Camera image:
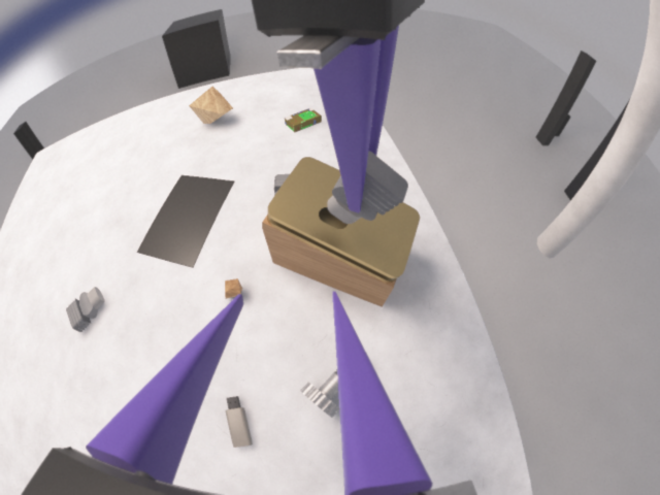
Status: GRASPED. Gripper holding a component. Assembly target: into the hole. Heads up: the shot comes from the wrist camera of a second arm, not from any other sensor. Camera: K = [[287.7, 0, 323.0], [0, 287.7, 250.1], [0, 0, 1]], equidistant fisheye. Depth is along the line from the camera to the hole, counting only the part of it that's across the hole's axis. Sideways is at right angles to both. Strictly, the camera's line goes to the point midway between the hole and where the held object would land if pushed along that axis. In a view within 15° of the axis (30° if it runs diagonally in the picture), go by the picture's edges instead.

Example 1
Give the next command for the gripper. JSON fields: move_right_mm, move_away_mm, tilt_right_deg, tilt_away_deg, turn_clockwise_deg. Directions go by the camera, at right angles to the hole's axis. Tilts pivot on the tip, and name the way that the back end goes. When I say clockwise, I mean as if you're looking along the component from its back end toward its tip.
{"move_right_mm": -3.6, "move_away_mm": 8.0, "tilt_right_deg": -15, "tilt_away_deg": 0, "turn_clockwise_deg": 0}
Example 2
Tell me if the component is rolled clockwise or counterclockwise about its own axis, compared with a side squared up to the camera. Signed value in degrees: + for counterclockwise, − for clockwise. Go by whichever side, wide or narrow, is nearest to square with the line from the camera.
18
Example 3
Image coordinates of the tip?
(341, 210)
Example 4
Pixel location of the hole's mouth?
(333, 217)
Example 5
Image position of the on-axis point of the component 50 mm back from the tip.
(378, 180)
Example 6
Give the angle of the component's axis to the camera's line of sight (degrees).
39 degrees
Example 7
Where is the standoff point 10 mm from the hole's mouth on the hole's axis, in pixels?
(336, 211)
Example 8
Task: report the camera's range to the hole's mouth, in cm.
25.0 cm
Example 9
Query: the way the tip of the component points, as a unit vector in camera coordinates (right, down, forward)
[-0.43, 0.28, 0.86]
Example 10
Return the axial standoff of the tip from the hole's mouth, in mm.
26 mm
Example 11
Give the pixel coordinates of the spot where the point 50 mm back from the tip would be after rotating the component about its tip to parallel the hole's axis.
(360, 169)
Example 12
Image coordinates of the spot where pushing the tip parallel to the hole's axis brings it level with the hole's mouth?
(334, 226)
